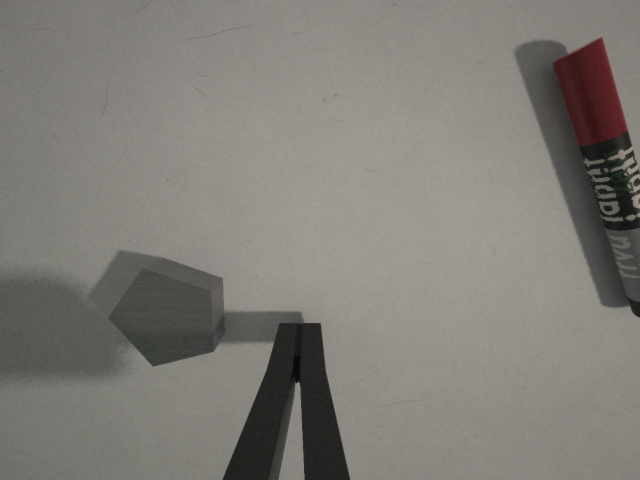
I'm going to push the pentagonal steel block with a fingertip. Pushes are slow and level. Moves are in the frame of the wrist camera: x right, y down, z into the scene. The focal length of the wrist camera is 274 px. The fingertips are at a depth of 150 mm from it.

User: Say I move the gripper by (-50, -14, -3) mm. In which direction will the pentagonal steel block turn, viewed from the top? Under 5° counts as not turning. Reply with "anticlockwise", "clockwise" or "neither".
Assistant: neither

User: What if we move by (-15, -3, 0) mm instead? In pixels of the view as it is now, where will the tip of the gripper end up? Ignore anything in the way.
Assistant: (273, 331)
